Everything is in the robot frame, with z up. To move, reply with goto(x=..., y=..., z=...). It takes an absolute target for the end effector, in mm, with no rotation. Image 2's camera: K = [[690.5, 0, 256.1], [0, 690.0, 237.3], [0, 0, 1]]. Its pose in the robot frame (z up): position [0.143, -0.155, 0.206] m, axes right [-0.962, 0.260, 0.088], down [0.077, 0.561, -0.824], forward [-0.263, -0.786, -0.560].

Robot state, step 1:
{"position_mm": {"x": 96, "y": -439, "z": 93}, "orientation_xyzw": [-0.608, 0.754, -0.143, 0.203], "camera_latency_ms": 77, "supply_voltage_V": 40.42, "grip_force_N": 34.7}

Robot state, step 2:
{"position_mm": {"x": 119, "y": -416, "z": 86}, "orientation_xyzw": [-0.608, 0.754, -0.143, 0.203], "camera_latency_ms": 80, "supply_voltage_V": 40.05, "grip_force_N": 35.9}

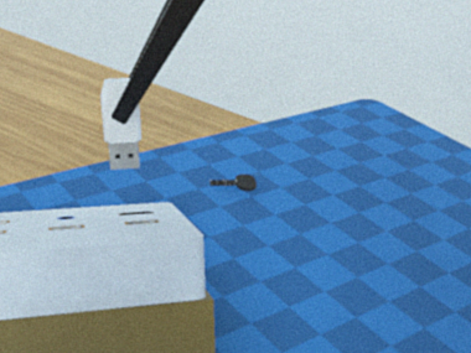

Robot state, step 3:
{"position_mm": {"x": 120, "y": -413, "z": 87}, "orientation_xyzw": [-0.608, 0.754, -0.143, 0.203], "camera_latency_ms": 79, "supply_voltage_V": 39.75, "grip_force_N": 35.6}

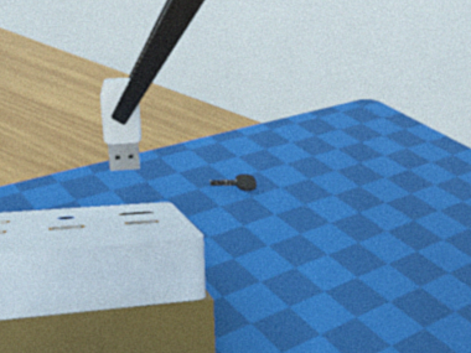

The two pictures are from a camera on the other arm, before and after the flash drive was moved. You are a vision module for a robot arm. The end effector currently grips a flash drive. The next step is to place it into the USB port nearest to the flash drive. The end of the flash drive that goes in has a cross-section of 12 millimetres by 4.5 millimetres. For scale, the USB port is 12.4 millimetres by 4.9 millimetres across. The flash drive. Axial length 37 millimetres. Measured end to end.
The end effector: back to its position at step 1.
goto(x=96, y=-439, z=93)
